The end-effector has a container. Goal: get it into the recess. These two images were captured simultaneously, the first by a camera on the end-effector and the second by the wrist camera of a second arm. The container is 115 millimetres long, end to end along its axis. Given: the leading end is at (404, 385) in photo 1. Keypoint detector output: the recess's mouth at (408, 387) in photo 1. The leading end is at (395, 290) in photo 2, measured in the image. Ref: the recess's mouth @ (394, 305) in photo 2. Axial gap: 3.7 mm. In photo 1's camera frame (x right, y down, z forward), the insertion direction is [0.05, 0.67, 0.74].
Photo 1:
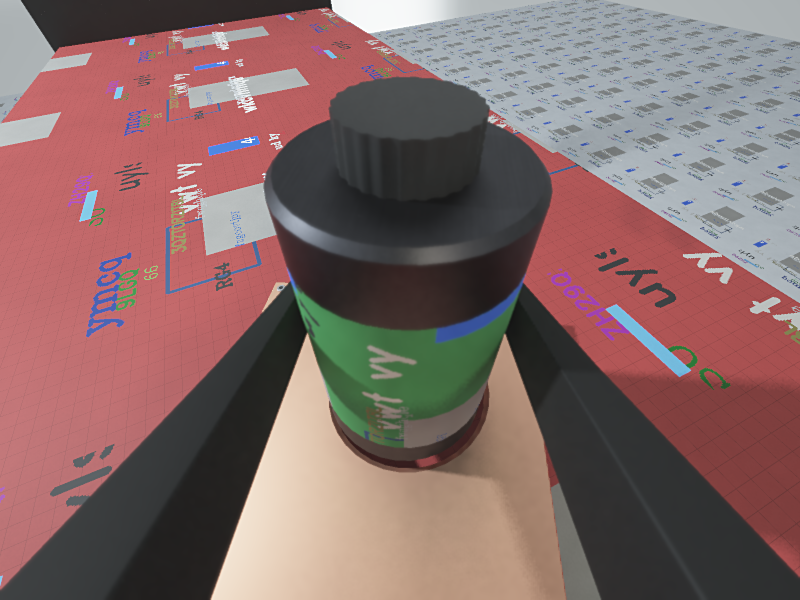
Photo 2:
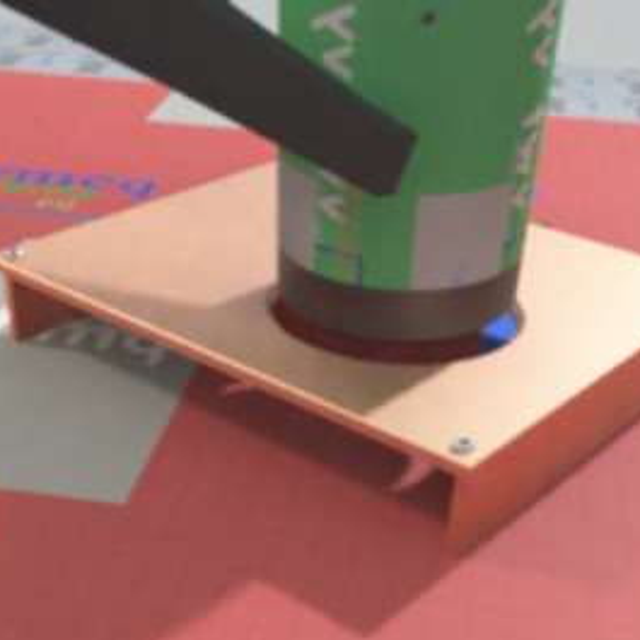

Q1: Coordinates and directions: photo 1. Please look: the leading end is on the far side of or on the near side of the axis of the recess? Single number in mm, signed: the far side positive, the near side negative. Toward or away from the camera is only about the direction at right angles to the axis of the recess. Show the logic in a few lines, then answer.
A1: Photo 1: leading end at (404, 385), recess at (408, 387)
Photo 2: leading end at (395, 290), recess at (394, 305)
Let g be the gap along the axis, d the offset away from photo 1's camera, and s the offset to the right in photo 1
s ≈ -1.4 mm
In photo 1 it looks 1.1 mm out along the axis: 0.47 g + 0.88 d + 0.01 s = 1.1
In photo 2 it looks 4.0 mm out along the axis: 0.92 g - 0.15 d - 0.37 s = 4.0
Solving: g = 3.7 mm, d = -0.7 mm
=> -0.7
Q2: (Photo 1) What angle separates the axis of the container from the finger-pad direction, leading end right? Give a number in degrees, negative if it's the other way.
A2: -1
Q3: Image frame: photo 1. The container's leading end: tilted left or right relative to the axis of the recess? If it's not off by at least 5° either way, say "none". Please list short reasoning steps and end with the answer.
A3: Leading end at (404, 385)
50 mm back along its center line: (406, 311)
If it were straight, that would be at (397, 311)
The difference has a component of 9.0 px right
At about 3.04 px/mm, that's 9.0 / 3.04 = 3.0 mm
Its top leans asin(3.0 / 50) = 3° that way, so its leading end points left
=> none
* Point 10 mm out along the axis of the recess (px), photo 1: (407, 376)
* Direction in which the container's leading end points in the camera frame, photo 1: [-0.01, 0.67, 0.74]
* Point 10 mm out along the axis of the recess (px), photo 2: (398, 269)
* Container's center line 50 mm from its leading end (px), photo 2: (411, 92)
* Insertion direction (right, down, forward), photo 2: [-0.03, 0.78, 0.62]
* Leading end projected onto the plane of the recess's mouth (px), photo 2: (394, 303)
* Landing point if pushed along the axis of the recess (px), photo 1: (405, 389)
